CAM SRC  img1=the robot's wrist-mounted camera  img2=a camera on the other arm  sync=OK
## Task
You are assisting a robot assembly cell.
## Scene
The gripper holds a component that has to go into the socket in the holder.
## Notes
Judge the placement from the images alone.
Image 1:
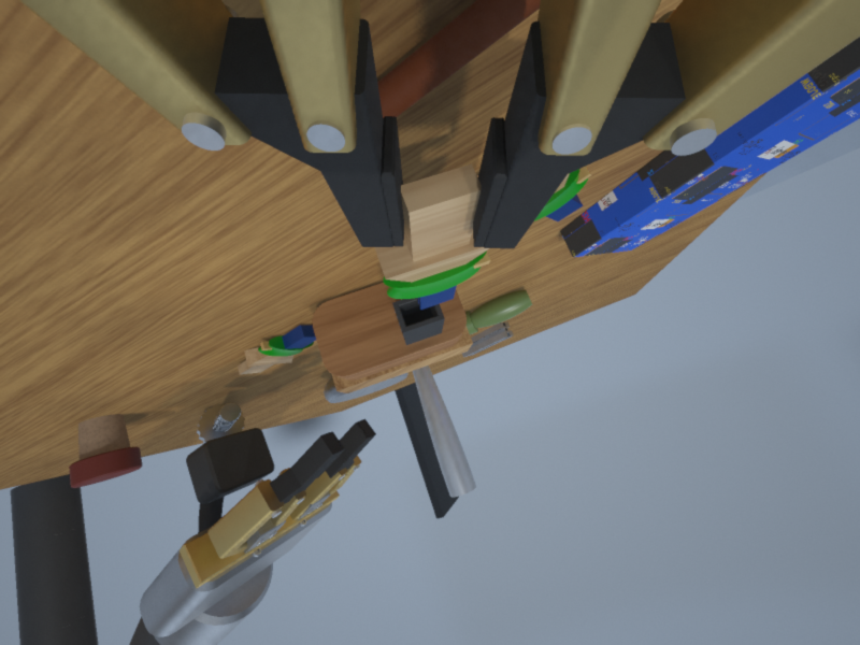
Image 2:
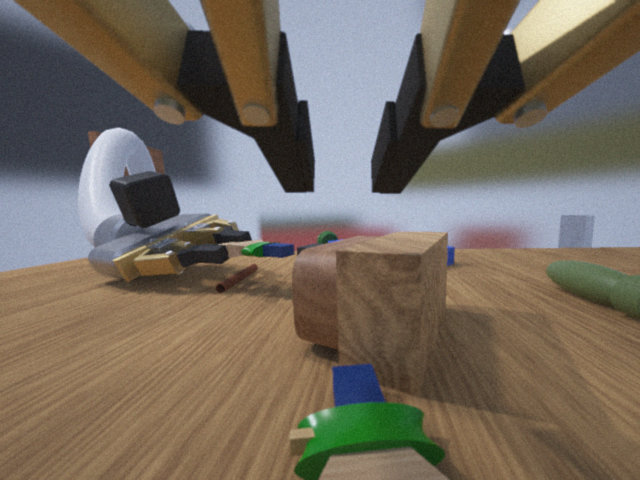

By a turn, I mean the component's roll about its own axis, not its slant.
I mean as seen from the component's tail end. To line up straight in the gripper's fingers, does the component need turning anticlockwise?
No

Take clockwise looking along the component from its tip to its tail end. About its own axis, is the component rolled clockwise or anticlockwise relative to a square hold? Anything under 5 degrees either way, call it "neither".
Clockwise

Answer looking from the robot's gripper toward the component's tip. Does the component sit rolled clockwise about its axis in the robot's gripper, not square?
No

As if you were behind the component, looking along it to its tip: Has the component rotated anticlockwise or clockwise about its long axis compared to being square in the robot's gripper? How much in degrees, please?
Anticlockwise, 20.0 degrees
